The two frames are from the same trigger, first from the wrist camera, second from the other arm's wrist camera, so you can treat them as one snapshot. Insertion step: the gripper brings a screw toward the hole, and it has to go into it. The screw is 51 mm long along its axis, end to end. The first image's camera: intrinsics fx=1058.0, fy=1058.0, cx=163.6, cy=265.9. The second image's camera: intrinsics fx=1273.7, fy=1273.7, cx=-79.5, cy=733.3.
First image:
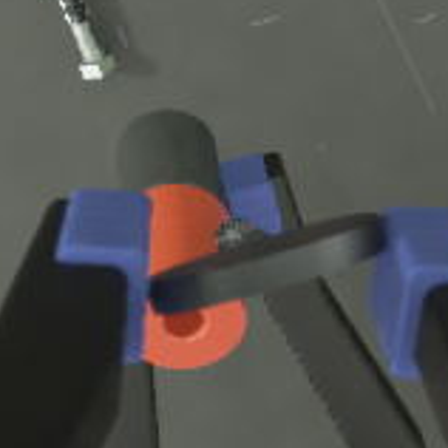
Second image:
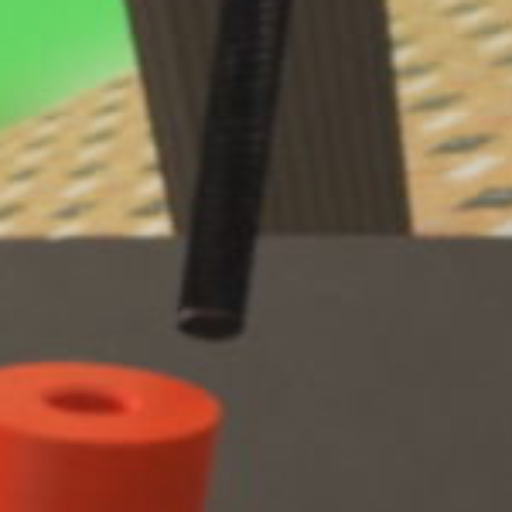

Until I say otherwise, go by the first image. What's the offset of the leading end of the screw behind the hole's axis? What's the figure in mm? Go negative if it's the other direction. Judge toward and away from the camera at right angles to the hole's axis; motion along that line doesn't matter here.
-17.2

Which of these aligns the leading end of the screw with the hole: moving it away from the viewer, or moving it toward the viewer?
away

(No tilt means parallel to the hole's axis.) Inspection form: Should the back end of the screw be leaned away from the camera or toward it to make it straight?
The back end should be leaned 35° away from the camera.

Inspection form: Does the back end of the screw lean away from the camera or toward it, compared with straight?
The back end leans 35° toward the camera.

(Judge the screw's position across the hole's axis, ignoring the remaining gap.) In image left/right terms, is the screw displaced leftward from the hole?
No

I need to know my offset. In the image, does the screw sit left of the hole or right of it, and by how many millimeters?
Right of it, 9.2 mm
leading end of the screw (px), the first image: [234, 238]
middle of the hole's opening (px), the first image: [184, 324]
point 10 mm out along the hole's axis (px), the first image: [189, 370]
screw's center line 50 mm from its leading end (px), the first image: [273, 269]
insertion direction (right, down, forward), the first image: [-0.06, -0.64, 0.77]
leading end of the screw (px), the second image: [209, 328]
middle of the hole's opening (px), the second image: [88, 399]
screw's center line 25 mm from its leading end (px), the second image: [250, 43]
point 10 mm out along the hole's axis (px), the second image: [102, 258]
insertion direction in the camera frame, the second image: [-0.03, 0.85, 0.52]
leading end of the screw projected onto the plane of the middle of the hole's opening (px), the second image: [206, 348]
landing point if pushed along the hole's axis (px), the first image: [233, 230]
